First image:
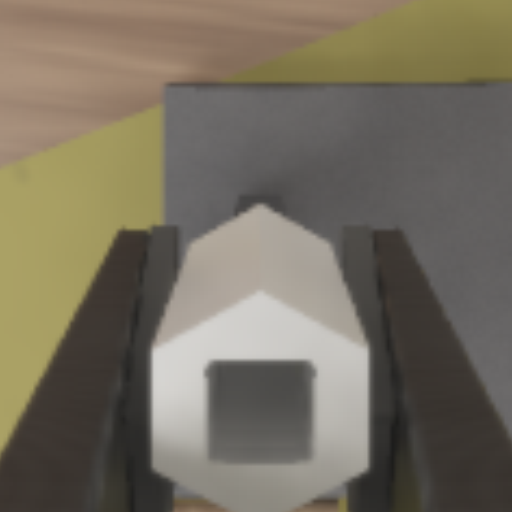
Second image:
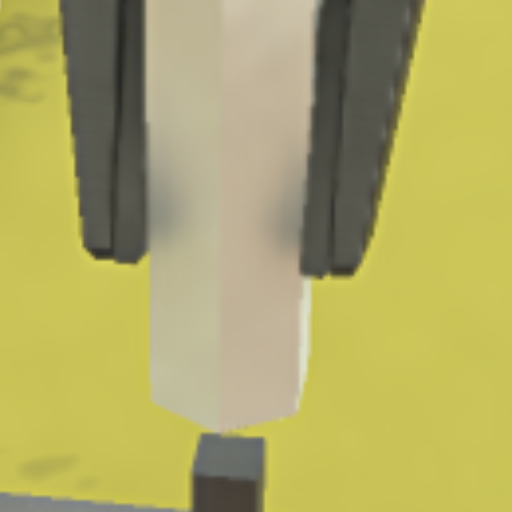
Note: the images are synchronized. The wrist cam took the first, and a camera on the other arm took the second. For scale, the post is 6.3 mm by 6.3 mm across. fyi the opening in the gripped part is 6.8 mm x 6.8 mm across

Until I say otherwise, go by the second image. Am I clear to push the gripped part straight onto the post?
Yes. It's lined up and straight, so push it straight on.
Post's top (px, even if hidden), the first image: (260, 268)
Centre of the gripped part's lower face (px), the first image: (260, 281)
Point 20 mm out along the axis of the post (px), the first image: (260, 304)
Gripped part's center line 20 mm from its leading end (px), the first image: (260, 323)
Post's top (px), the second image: (228, 456)
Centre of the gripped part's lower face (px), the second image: (229, 384)
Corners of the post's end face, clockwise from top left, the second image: (200, 432), (266, 438), (257, 480), (190, 473)
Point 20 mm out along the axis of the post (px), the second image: (231, 277)
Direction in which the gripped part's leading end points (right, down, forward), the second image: [0.06, 0.72, 0.69]
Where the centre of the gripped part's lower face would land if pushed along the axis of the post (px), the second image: (228, 456)
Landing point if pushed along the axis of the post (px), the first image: (260, 268)
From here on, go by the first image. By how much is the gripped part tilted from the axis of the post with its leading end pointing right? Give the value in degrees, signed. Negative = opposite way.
0
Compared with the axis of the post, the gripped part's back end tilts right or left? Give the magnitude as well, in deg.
0 degrees
